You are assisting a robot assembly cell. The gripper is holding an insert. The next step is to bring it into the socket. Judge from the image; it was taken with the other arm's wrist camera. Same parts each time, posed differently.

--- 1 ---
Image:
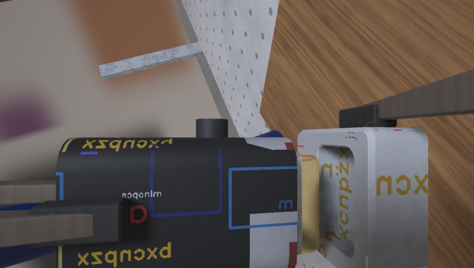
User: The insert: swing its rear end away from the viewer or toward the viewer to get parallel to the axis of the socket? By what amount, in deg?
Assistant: 0°
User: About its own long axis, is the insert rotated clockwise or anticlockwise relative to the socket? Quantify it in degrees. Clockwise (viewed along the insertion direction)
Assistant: 0°
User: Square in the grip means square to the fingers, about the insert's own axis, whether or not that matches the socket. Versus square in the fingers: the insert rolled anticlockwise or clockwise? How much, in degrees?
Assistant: 0°
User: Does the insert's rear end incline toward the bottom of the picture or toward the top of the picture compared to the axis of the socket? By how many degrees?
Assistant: 0°
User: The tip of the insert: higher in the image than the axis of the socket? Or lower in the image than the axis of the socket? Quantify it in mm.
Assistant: 0.0 mm
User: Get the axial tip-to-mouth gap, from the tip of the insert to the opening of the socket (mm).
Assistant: 8.5 mm

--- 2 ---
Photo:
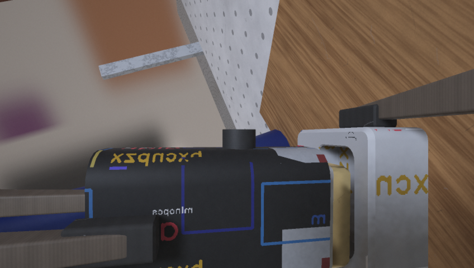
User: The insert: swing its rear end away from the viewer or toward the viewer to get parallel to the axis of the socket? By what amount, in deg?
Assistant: 0°
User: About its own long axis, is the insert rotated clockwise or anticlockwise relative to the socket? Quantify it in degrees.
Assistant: Clockwise, 1°
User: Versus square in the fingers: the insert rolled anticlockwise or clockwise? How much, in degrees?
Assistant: 0°
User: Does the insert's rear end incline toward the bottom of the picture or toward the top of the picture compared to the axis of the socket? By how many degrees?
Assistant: 0°
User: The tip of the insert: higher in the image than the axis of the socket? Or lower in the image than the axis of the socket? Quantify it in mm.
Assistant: Lower, 3.5 mm
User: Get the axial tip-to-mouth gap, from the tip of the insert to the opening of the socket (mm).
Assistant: 1.8 mm

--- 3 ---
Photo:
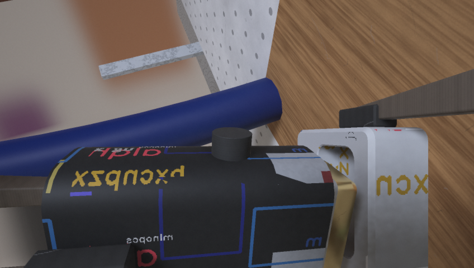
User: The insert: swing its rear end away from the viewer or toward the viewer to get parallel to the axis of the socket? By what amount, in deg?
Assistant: 0°
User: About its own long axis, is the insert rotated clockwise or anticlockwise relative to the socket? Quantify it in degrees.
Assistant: Clockwise, 17°
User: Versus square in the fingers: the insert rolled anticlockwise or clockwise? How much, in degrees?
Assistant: 0°
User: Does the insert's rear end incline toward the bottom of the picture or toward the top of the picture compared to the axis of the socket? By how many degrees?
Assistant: 0°
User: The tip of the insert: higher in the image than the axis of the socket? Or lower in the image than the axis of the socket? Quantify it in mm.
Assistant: Lower, 5.0 mm
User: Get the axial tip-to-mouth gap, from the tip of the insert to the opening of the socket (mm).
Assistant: 5.5 mm
